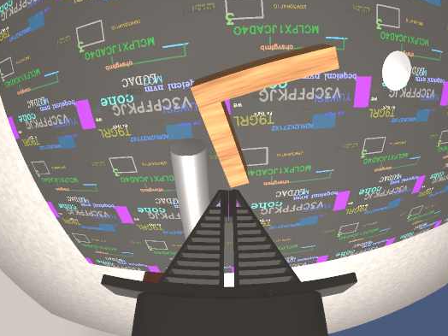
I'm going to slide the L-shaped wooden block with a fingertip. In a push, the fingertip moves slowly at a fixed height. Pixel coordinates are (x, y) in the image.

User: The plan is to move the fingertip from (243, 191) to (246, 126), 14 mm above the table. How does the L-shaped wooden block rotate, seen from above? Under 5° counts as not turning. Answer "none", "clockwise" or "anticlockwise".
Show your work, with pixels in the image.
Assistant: In the image, it goes mostly up.
The center of mass is at (248, 102).
The push's line passes through the center of mass.
Pushing up, through the center of mass, slides it with almost no turn.
Answer: none
